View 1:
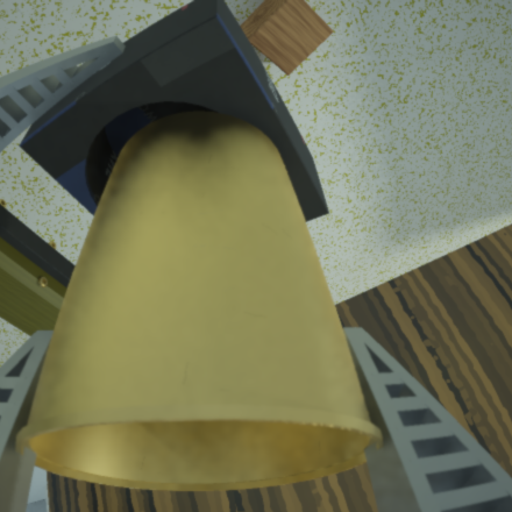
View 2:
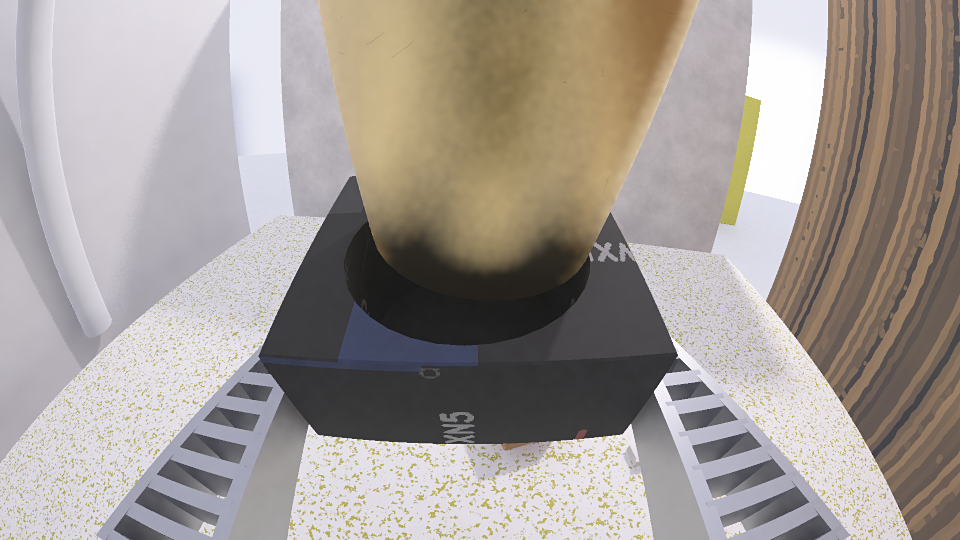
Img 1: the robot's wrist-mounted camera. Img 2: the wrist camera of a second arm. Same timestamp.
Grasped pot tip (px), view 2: (482, 219)
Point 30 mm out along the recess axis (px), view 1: (166, 246)
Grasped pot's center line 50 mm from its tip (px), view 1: (198, 317)

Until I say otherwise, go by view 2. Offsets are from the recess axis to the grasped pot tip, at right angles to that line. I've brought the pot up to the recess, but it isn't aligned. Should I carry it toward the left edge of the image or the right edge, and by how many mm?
The left edge, 4 mm

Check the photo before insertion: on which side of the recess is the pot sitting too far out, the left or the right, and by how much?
The right, 4 mm
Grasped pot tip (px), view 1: (199, 182)

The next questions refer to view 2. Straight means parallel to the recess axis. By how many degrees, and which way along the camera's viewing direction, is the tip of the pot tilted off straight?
1.9° away from the camera

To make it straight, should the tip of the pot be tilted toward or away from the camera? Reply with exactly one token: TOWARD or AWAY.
TOWARD
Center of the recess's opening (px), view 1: (172, 180)
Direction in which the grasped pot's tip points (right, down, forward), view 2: [-0.07, 0.73, 0.68]
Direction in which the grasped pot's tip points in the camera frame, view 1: [-0.04, -0.86, 0.50]
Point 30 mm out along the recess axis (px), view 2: (464, 121)
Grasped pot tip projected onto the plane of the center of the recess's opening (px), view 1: (199, 177)
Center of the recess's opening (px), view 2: (466, 245)

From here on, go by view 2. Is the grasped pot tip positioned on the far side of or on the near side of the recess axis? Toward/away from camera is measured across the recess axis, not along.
Far side

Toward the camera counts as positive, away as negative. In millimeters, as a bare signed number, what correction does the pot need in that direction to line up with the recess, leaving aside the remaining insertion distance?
8

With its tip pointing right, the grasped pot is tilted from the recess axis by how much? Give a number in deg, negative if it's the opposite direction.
-3.9

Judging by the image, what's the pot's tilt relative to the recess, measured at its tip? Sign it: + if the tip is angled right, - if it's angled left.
-3.9°
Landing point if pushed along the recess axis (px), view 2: (482, 226)
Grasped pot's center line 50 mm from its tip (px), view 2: (503, 6)
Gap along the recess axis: 2 mm

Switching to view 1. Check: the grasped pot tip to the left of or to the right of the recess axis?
Right

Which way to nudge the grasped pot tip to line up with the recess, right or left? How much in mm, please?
Left, 9 mm
